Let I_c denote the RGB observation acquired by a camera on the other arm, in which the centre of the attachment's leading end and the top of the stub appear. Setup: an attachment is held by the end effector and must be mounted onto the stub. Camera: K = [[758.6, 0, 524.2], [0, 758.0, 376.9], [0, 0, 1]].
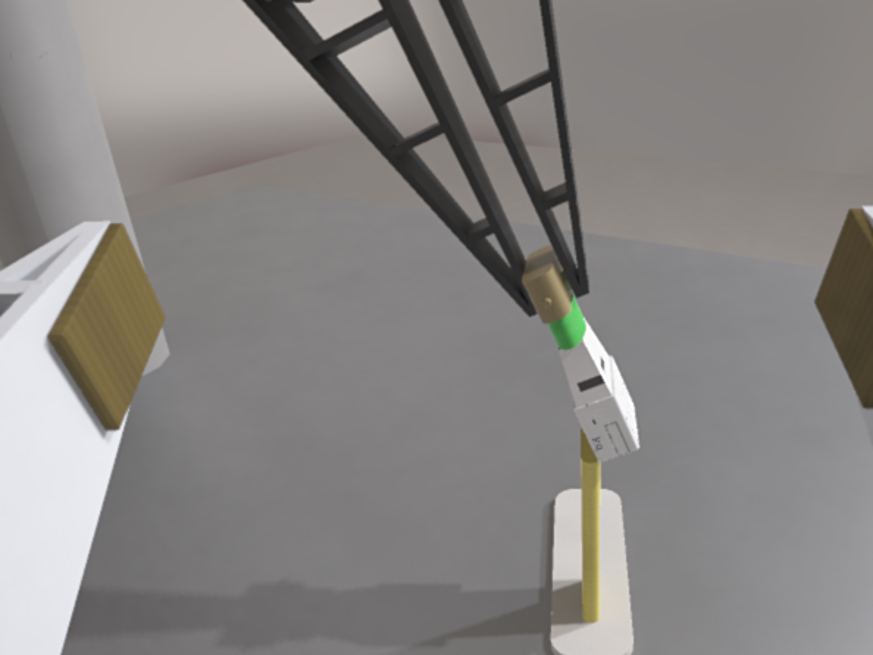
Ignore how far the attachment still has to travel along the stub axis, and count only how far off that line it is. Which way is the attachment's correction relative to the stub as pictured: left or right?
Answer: Left
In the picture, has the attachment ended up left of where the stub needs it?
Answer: No
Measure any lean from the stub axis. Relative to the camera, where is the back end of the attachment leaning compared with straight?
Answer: Away from the camera
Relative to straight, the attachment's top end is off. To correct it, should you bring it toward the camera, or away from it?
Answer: toward
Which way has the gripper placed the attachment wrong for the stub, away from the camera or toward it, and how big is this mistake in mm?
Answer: Away from the camera, 1.7 mm.
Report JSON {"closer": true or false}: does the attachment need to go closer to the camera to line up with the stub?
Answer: {"closer": true}
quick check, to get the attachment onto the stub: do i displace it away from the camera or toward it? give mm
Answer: toward the camera, 1.7 mm
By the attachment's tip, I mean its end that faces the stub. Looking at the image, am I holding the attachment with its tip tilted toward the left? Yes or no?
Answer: No
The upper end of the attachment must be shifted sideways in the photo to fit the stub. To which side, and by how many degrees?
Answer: Right, 22°
